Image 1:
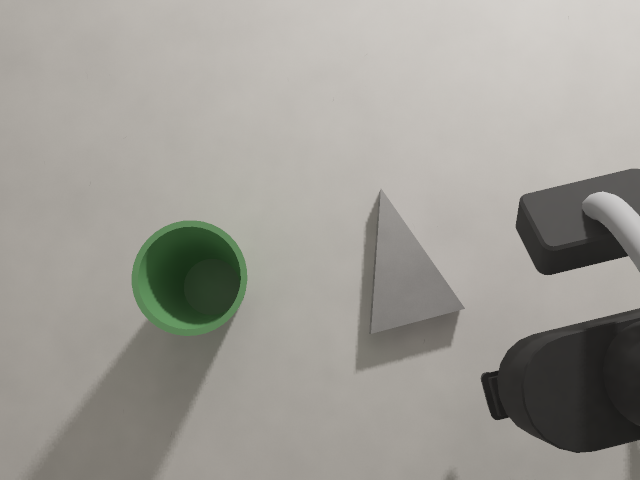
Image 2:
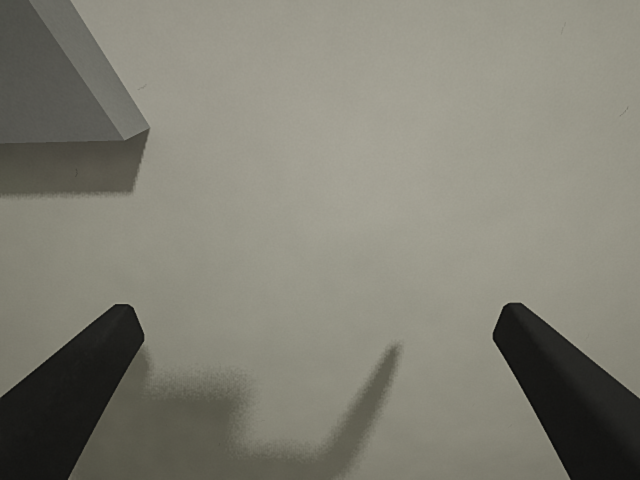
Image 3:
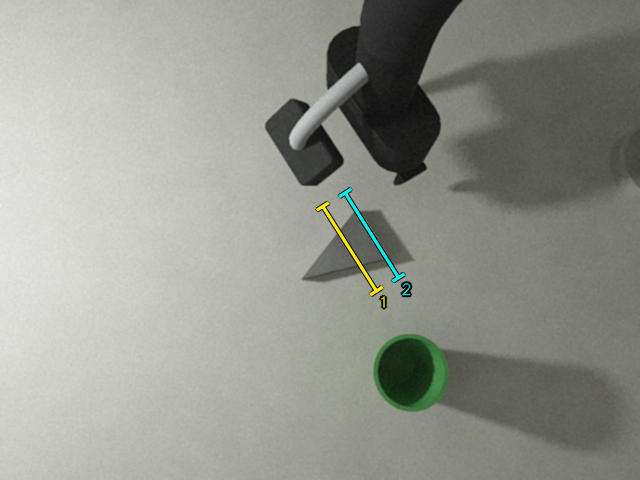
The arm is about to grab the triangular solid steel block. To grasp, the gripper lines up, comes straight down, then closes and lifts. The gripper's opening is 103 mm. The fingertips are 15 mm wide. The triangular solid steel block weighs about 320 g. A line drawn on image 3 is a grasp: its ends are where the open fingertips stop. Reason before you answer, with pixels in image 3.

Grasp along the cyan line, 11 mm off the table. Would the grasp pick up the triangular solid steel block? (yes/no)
Open fingertips: [345, 192] and [398, 277]
Way in: clear.
The fingers overlap it by 4 mm from their tips.
Width at the pads: 61 mm
Once gripped, the pads press on it head-on.
Weight: about 320 g
Center of mass: [349, 248], 26 mm horizontally from the middle of where it's gripped
The pads can hold that.
Answer: yes
